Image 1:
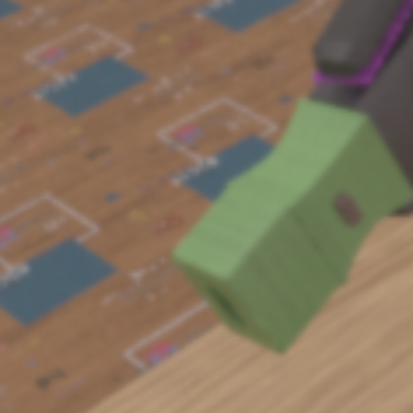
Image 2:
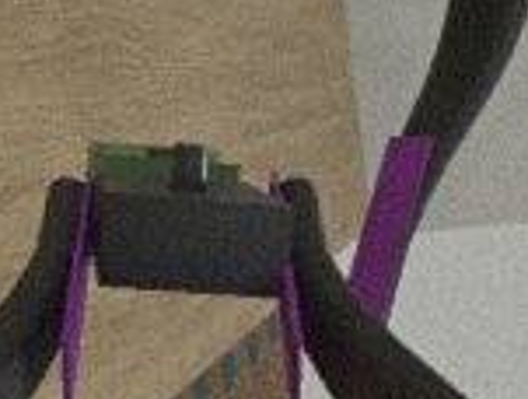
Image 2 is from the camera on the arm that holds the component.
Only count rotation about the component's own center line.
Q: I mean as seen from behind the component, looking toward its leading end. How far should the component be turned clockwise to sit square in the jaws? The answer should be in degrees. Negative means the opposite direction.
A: -5

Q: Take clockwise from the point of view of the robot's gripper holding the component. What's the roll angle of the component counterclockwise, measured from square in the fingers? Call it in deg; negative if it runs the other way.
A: -5

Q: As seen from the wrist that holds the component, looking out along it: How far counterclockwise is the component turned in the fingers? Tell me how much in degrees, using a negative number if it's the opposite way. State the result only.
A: -5

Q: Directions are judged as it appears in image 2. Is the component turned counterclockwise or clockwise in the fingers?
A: clockwise
